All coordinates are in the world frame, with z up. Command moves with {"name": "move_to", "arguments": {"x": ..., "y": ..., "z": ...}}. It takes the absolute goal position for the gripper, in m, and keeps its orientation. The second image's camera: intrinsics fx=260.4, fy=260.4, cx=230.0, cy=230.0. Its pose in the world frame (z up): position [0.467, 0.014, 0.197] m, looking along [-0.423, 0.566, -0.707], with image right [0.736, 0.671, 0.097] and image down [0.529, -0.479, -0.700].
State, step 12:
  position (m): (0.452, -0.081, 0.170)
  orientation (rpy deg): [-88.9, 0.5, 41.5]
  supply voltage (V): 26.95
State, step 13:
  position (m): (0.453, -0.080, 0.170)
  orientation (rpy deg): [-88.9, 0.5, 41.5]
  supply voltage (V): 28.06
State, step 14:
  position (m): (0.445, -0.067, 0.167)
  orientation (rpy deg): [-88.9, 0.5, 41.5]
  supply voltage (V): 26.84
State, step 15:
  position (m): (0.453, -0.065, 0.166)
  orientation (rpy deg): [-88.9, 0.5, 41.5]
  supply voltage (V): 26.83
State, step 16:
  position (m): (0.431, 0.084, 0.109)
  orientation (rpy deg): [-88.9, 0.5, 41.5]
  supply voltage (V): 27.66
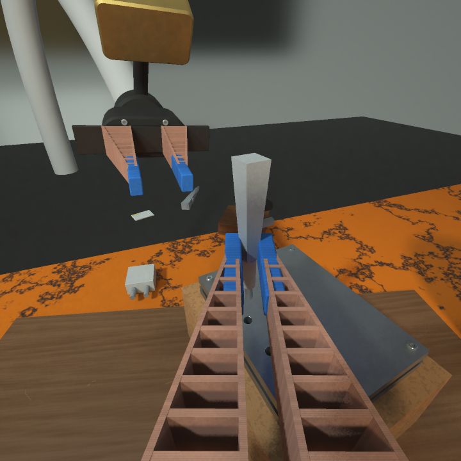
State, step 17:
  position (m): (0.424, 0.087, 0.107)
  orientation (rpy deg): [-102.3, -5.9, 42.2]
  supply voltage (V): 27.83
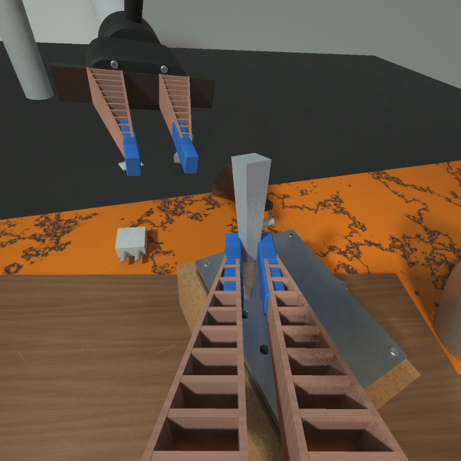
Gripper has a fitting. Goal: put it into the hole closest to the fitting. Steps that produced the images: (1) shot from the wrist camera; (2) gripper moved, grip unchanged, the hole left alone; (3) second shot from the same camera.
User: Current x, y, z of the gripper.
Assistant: (0.424, 0.087, 0.107)
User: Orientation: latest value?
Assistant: [-102.3, -5.9, 42.2]
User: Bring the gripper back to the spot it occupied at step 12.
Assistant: {"name": "move_to", "arguments": {"x": 0.452, "y": -0.081, "z": 0.170}}
